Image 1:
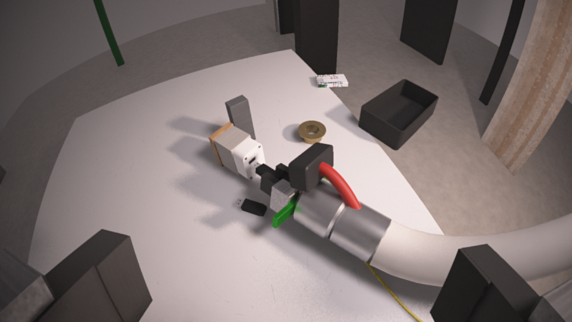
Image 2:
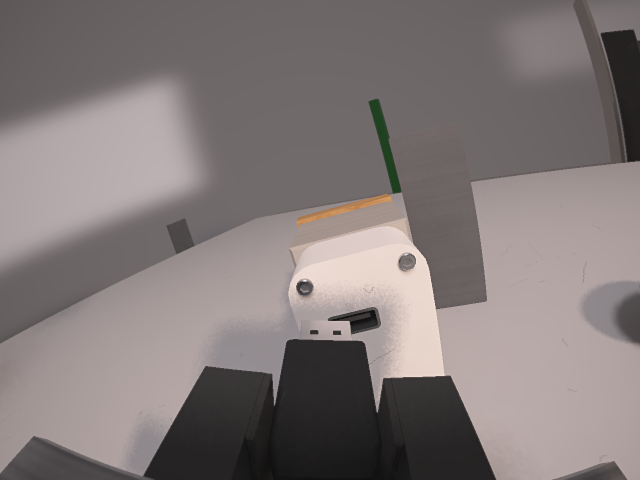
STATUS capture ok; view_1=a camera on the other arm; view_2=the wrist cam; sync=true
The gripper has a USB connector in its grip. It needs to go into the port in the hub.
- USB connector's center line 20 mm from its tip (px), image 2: (325,379)
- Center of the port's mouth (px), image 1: (252,160)

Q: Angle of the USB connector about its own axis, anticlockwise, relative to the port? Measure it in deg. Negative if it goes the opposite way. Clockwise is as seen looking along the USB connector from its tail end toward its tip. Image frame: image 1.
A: -17
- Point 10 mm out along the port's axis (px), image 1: (257,163)

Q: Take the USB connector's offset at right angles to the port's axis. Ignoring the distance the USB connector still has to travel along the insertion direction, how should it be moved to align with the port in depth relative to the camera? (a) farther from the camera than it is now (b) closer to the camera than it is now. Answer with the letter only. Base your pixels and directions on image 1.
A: a

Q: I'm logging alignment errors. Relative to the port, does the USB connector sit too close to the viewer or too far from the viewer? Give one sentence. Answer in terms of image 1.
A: It sits too close to the viewer.
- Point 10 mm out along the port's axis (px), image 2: (356,341)
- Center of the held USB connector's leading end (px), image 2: (325,327)

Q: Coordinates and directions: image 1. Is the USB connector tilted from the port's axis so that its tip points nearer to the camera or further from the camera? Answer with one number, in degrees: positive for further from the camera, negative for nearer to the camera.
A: -3

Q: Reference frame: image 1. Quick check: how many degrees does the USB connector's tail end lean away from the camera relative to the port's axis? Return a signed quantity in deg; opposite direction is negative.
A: 3
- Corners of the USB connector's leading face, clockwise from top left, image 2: (301,319), (349,320), (348,335), (301,334)
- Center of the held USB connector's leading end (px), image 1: (252,163)
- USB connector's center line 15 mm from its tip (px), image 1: (260,168)
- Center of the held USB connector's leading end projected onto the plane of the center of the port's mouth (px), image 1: (248,160)

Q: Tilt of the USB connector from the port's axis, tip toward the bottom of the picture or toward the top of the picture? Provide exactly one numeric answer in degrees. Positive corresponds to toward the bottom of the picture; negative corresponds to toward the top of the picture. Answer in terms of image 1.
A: -1
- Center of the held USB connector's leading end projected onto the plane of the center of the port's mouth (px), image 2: (326,312)
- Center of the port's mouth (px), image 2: (354,322)

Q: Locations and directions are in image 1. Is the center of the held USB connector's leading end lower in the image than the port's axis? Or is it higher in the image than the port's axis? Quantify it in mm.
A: 3 mm lower

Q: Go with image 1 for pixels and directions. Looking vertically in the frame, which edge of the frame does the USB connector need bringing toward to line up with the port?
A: The top edge
